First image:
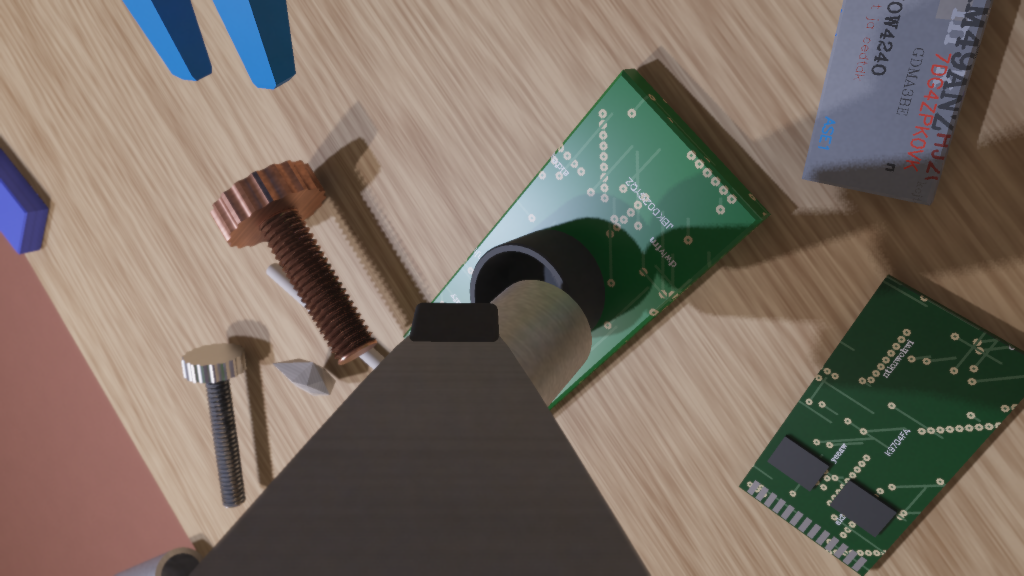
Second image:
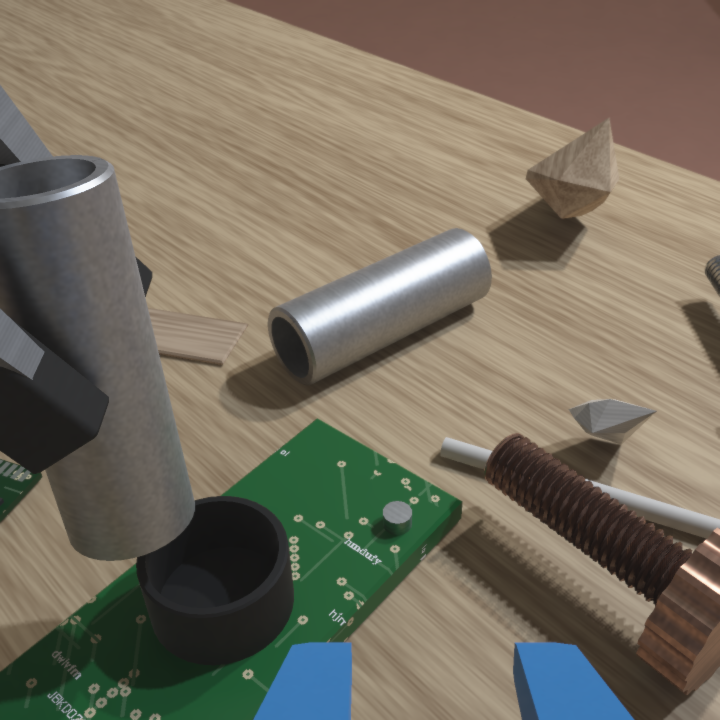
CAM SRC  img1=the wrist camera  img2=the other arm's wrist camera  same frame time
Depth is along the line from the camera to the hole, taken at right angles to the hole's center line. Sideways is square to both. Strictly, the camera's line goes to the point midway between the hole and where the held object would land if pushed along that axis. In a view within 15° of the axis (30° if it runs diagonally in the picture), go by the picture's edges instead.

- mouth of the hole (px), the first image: x=518, y=304
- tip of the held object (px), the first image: x=542, y=328
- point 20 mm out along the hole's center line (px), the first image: x=459, y=333
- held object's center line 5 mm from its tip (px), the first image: x=530, y=341
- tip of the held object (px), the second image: x=132, y=517
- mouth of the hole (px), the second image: x=212, y=551
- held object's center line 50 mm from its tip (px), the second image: x=48, y=229
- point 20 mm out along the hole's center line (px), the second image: x=195, y=469
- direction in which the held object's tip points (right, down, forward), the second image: [0.09, 0.87, 0.49]
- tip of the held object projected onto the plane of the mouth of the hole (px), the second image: x=143, y=554
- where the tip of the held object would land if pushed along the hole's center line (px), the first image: x=567, y=314
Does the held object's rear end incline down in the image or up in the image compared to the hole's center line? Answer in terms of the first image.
down
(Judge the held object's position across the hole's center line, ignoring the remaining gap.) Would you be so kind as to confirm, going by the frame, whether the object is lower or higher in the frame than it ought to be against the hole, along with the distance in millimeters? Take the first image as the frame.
Lower, 6.6 mm
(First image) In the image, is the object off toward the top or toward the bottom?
Bottom
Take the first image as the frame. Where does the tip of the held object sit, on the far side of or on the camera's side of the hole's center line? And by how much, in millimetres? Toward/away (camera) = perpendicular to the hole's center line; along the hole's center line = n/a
camera's side, 9.8 mm
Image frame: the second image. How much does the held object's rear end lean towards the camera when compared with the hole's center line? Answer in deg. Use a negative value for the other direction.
-10
